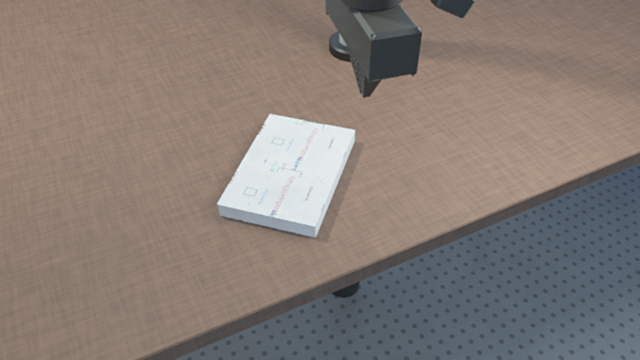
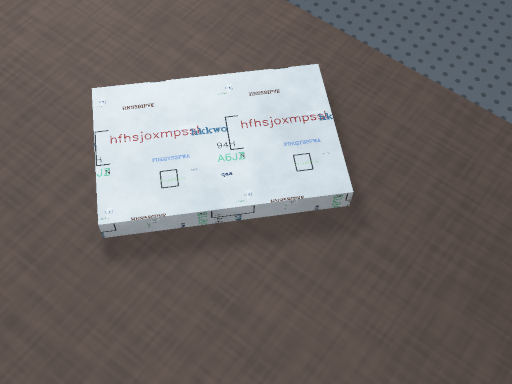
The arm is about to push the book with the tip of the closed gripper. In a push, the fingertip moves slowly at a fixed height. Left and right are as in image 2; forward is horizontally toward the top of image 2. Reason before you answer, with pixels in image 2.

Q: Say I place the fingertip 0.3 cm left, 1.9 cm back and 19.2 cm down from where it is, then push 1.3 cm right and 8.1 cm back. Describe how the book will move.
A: Center of mass: (217, 145)
Path: (241, 65) to (255, 136)
Looking along the push, its line passes 3.4 cm left of the center of mass.
Pushing on the left turns it clockwise.
Answer: It slides, and turns clockwise by about 20° (seen from above).
